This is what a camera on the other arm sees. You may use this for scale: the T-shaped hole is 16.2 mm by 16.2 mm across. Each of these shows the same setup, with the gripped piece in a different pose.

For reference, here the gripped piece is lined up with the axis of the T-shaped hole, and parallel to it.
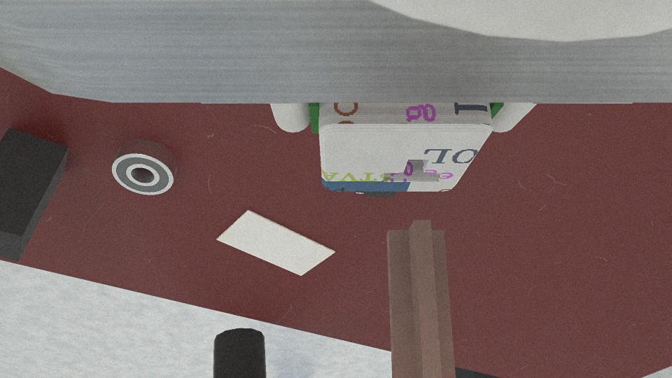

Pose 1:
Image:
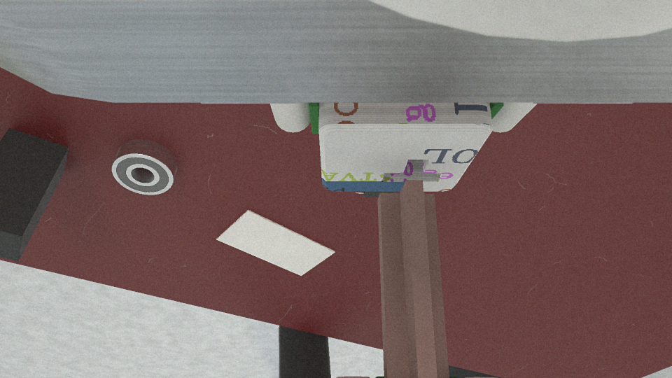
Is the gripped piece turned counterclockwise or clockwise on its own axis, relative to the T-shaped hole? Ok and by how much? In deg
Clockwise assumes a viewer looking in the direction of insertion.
3° clockwise
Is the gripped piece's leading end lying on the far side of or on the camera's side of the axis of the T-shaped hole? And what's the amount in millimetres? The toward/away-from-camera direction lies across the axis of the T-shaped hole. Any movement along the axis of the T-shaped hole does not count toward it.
2 mm to the camera's side
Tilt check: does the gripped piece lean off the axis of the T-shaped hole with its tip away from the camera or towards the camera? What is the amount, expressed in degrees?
1° away

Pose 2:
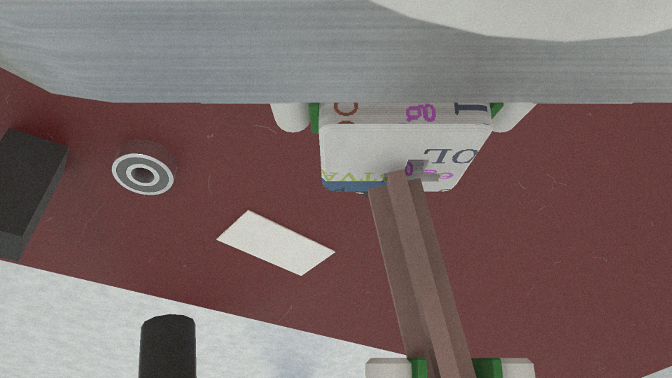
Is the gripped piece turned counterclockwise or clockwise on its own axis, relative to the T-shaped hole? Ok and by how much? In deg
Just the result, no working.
4° counterclockwise
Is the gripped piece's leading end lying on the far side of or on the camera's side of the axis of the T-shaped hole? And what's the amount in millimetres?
1 mm to the camera's side

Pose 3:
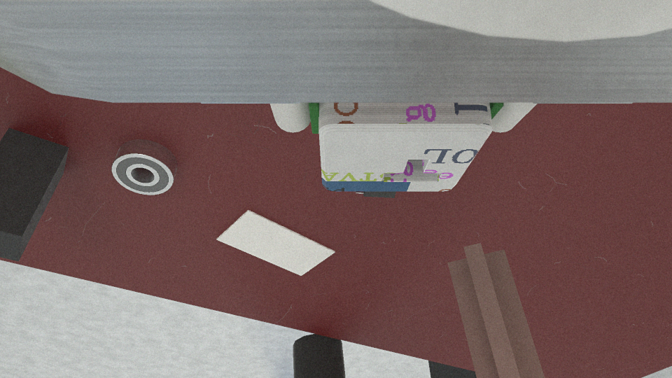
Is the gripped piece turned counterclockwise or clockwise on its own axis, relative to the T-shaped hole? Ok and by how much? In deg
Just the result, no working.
19° counterclockwise
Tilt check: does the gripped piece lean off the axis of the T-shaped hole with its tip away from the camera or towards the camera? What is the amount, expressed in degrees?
6° away
